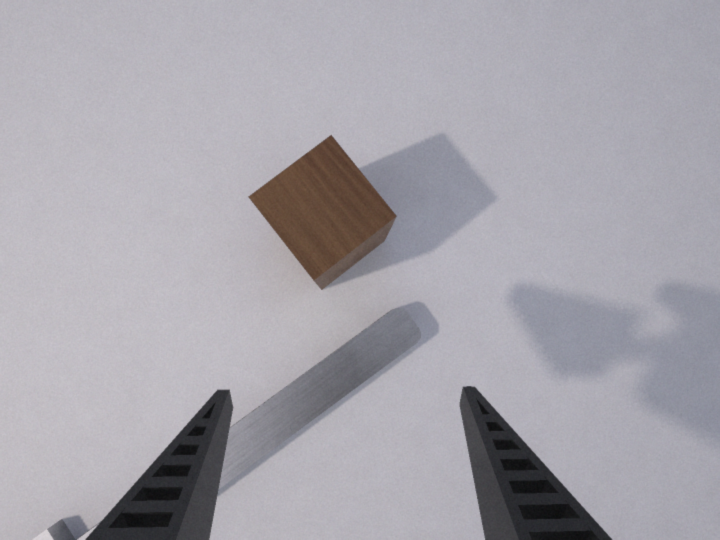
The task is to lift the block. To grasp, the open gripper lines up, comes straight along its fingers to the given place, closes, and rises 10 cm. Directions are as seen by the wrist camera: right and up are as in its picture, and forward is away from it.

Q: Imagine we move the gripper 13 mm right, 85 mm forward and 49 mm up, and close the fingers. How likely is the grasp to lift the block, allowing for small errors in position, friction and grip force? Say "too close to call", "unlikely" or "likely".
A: unlikely

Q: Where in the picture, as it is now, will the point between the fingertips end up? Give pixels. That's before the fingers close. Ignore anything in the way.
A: (378, 245)

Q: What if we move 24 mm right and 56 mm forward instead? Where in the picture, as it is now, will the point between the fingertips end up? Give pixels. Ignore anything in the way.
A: (408, 360)

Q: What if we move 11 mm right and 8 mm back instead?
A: (386, 404)

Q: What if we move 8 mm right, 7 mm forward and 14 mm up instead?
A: (374, 346)

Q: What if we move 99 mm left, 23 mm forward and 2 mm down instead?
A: (57, 385)

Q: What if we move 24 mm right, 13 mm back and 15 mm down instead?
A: (437, 467)

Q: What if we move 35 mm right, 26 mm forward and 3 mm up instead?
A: (450, 368)

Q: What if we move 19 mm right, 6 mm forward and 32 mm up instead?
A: (410, 285)
